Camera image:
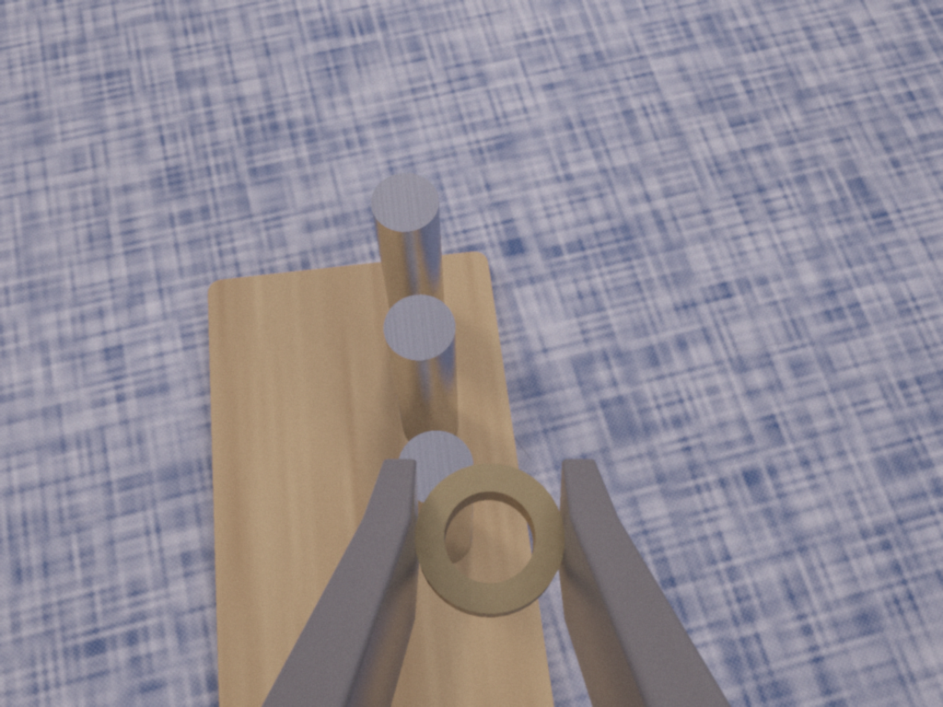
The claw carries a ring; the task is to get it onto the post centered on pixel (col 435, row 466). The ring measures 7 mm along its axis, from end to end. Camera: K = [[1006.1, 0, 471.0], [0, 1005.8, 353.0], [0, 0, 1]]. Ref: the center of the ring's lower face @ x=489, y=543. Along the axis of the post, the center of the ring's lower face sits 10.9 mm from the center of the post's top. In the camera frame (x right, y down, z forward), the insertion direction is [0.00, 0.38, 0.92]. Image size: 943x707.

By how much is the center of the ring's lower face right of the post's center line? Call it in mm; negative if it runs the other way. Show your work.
Leading end at x=489, y=543, post at x=435, y=466
Gap along the axis ≈ 10.9 mm
Pushed straight on, it lands at x=487, y=556
Its miss has a component of 52.6 px right
Scale that way ≈ 5.62 px/mm
Offset = 52.6 / 5.62 = 9.4 mm
So: 9.4

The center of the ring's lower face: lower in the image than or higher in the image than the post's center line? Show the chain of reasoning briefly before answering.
Leading end at x=489, y=543, post at x=435, y=466
Gap along the axis ≈ 10.9 mm
Pushed straight on, it lands at x=487, y=556
Its miss has a component of 89.8 px down in the image
Scale that way ≈ 5.52 px/mm
Offset = 89.8 / 5.52 = 16.3 mm
So: lower

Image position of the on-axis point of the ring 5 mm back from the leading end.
x=489, y=538

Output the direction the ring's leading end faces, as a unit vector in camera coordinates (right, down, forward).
[0.00, 0.34, 0.94]

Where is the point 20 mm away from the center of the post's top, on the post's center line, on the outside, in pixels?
x=431, y=432

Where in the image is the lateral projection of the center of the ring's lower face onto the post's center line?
x=433, y=449

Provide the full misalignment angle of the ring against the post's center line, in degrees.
3°
